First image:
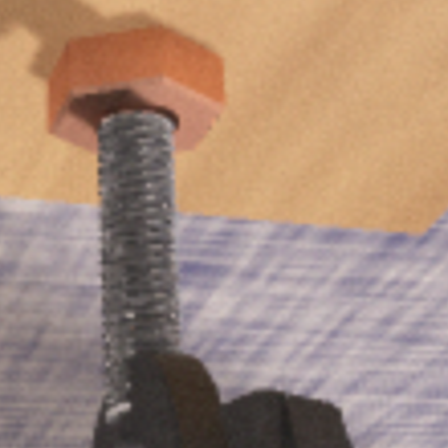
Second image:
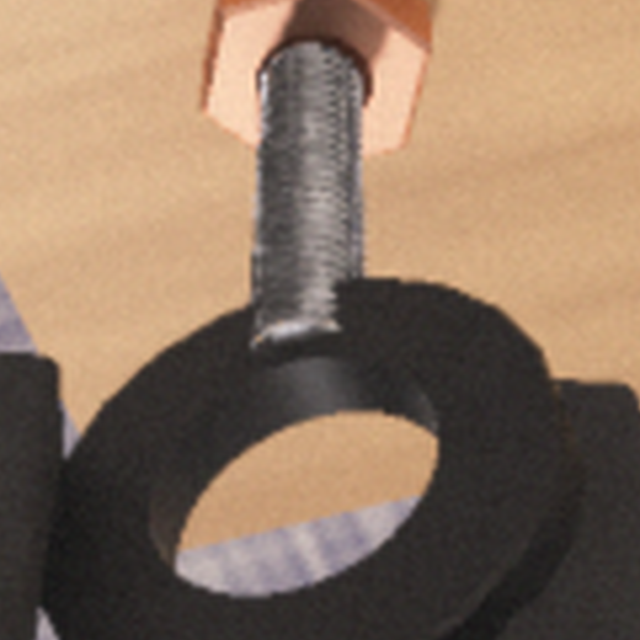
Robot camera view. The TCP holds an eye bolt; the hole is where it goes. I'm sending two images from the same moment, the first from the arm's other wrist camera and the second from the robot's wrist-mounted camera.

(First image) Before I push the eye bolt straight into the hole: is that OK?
Yes. It's lined up and straight, so push it straight in.
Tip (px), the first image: (134, 126)
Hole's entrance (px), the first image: (136, 123)
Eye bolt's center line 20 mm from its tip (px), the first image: (144, 373)
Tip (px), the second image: (310, 84)
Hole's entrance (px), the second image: (314, 83)
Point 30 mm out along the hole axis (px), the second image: (309, 469)
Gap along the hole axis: 0.0002 m
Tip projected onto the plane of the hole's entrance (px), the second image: (310, 83)
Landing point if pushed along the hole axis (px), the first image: (134, 124)
